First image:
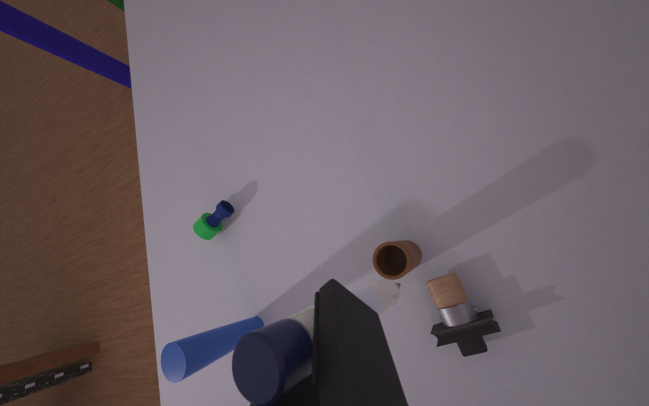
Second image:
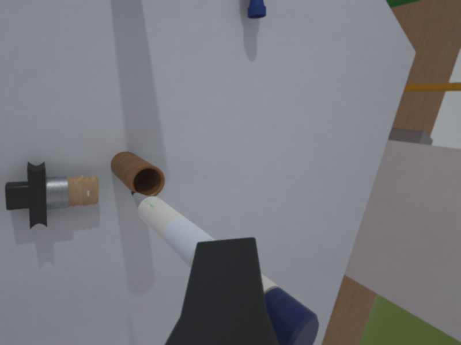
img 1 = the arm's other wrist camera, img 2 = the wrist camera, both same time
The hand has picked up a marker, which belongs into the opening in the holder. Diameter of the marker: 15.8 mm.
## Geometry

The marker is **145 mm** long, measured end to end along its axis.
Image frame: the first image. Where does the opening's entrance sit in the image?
(390, 260)

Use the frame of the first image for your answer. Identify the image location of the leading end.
(399, 284)

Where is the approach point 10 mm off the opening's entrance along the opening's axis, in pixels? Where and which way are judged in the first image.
(387, 261)

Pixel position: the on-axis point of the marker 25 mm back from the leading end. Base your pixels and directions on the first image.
(389, 290)

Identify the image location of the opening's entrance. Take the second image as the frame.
(148, 182)

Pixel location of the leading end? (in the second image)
(132, 192)

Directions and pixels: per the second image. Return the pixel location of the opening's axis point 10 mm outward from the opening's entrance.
(152, 185)

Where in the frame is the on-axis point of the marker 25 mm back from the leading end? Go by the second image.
(144, 203)

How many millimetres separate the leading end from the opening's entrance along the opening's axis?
14.5 mm

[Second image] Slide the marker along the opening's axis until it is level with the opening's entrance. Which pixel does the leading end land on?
(126, 186)

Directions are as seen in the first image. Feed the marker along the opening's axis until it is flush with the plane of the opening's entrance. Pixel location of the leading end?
(403, 281)

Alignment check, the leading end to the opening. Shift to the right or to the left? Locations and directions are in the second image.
Right

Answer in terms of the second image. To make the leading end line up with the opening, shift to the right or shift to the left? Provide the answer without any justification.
Right

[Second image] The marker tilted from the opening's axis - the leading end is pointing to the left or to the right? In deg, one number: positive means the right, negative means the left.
-2

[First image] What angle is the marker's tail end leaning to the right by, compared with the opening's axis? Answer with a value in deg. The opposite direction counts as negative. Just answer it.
-1
